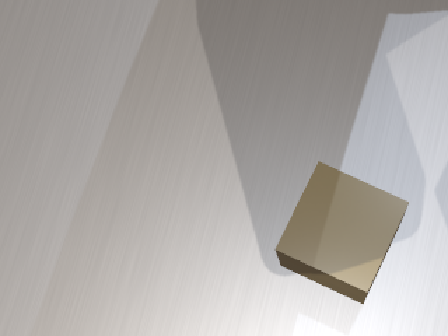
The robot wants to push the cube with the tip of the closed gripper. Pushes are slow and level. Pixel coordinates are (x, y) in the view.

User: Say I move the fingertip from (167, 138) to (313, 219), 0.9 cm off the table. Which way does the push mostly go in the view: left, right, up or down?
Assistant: right

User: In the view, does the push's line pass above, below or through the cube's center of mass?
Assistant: Through it

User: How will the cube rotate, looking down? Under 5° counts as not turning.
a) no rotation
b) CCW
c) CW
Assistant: a
